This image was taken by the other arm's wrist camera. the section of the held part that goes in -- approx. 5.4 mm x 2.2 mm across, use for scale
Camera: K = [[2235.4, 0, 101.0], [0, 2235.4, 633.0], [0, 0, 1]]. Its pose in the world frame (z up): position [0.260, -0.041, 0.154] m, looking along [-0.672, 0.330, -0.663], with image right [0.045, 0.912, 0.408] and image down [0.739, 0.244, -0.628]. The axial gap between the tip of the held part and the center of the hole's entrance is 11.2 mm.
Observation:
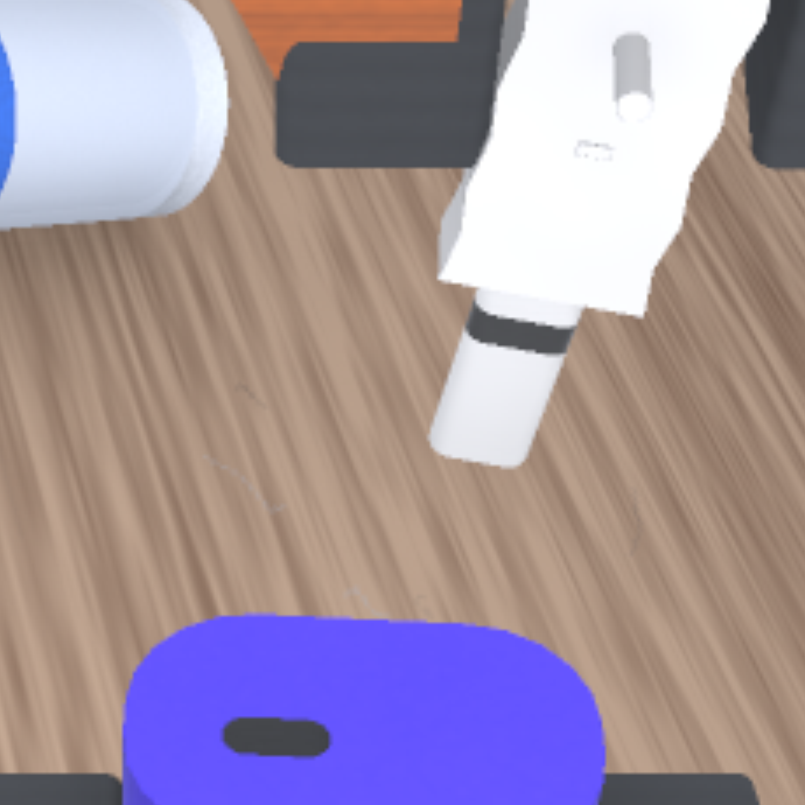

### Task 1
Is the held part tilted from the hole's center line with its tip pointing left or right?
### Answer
left
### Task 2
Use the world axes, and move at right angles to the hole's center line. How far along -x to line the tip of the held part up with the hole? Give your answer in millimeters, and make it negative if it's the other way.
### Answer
-10.4
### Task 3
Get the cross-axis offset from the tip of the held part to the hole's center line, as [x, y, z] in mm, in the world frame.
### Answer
[10.4, -10.5, -4.5]
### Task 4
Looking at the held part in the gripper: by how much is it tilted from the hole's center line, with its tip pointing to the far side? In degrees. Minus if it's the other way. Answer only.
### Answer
3
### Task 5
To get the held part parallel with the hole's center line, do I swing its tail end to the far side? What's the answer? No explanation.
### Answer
yes
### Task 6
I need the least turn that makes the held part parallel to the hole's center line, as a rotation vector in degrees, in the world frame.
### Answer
[7, -4, -2]
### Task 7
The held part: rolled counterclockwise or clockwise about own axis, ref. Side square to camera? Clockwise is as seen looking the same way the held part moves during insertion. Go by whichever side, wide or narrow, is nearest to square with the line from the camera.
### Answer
counterclockwise
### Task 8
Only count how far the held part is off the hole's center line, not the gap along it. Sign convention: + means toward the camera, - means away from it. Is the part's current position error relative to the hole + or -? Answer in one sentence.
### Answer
The error is -.
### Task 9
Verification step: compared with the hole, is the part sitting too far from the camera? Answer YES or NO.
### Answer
YES
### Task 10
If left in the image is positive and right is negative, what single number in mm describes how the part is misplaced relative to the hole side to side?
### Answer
-9.0 mm
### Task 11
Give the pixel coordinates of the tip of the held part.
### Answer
(476, 448)
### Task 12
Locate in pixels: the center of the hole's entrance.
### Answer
(276, 736)
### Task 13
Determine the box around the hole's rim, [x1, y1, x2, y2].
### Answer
[222, 716, 330, 757]
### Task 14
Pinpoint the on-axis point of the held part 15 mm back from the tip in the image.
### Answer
(552, 235)
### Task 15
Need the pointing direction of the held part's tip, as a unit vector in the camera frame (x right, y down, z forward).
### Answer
[-0.12, 0.64, 0.76]
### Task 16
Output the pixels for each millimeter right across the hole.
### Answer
18.4
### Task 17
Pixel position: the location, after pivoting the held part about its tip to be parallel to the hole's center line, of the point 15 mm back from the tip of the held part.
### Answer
(510, 220)
